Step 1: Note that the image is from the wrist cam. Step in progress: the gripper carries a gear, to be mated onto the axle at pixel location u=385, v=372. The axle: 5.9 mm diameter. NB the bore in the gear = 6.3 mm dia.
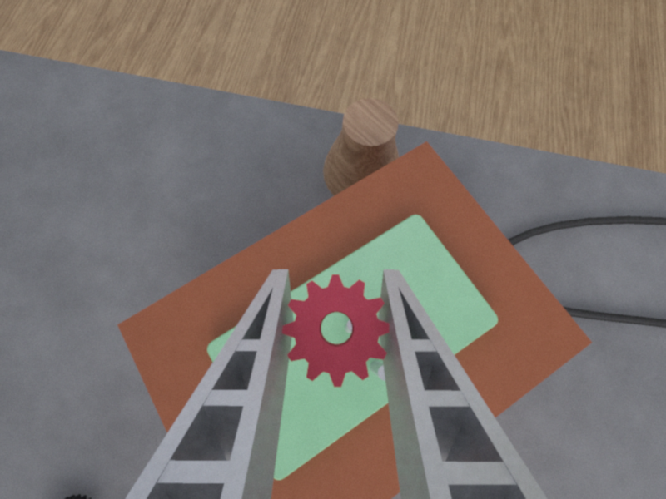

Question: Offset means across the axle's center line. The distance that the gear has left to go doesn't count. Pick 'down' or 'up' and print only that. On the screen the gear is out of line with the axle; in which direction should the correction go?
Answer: down
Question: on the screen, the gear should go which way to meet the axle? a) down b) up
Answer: a
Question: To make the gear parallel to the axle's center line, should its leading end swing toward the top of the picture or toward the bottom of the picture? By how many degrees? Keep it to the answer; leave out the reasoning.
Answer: down, 2.8°
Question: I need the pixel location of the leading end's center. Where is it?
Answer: (336, 327)
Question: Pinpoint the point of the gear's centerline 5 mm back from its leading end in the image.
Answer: (336, 328)
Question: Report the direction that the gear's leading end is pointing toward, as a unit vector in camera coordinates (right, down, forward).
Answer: [0.01, 0.22, 0.98]
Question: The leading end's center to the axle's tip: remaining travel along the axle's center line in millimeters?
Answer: Hard to tell when looking along the axis: probably 65 to 80 mm. A look from the side would settle it.
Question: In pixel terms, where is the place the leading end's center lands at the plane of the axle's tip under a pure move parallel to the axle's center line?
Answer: (334, 333)
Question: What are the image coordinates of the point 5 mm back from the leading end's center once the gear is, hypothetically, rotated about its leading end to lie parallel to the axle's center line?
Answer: (336, 327)
